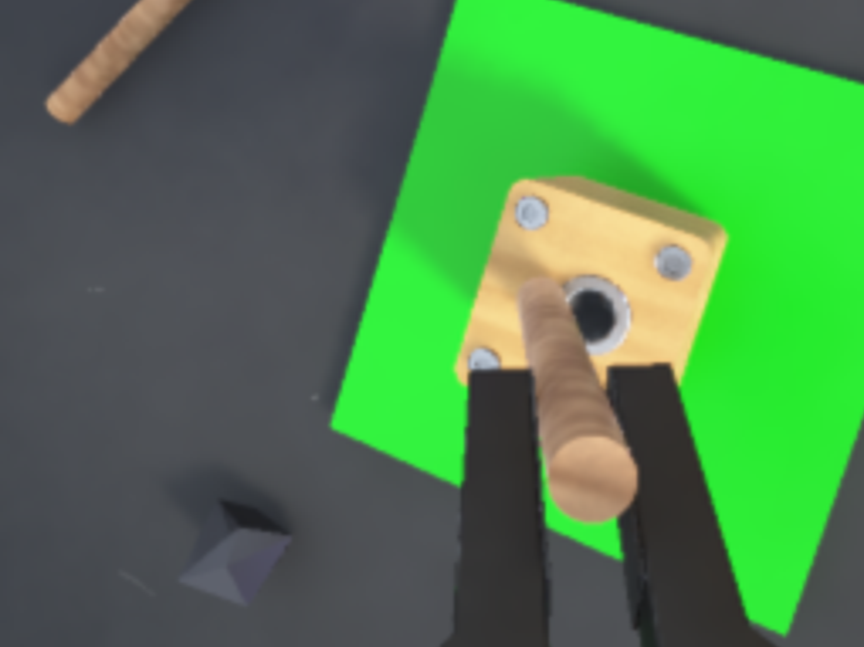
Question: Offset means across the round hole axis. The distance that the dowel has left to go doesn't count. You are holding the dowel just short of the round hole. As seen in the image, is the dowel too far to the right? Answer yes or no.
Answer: No
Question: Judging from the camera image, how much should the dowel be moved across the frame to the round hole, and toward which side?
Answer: 8.6 mm toward the right
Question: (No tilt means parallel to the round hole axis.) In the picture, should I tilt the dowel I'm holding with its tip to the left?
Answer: No
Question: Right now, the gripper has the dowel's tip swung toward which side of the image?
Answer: Left
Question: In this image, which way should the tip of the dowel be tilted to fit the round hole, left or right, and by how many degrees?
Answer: Right, 18 degrees
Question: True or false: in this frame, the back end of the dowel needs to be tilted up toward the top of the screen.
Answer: True
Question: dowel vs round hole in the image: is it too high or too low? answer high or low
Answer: high
